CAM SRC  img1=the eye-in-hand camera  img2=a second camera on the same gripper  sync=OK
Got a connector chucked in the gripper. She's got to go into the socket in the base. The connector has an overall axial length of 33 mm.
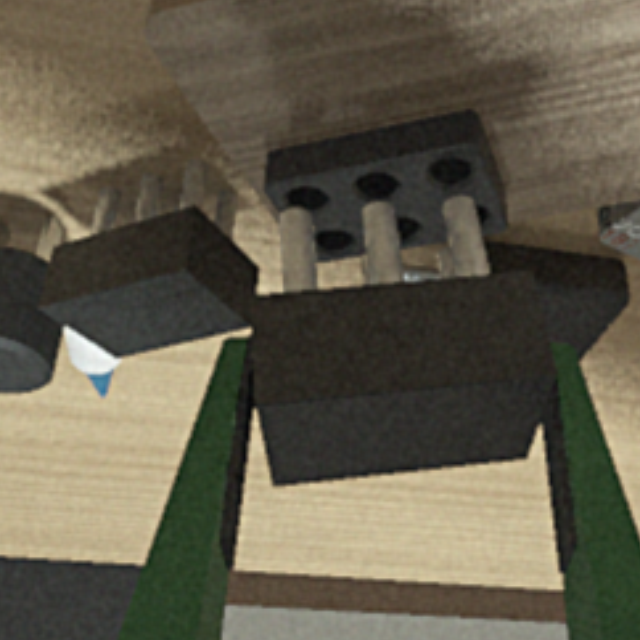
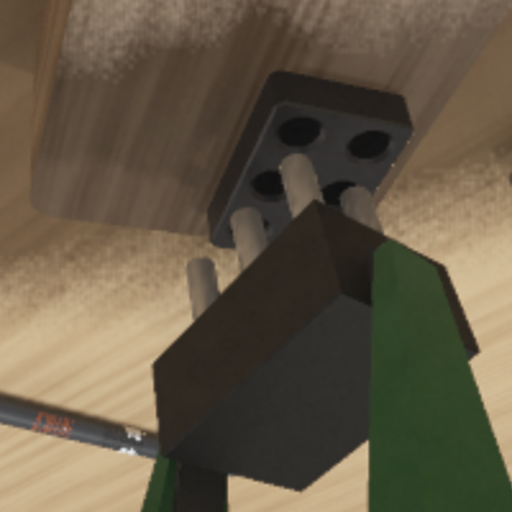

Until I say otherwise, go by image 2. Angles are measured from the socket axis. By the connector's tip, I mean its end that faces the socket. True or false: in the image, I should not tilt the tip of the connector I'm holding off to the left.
True

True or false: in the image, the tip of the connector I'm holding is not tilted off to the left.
False

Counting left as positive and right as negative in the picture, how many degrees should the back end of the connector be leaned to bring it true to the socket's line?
4°

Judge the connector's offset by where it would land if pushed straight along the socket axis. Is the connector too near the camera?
Yes

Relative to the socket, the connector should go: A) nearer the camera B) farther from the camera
B

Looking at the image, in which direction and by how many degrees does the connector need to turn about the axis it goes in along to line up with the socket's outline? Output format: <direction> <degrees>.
counterclockwise 20

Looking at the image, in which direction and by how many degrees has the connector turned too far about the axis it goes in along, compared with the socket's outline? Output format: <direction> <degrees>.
clockwise 20

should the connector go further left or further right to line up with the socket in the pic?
further right

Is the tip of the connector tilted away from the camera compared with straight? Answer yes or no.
yes
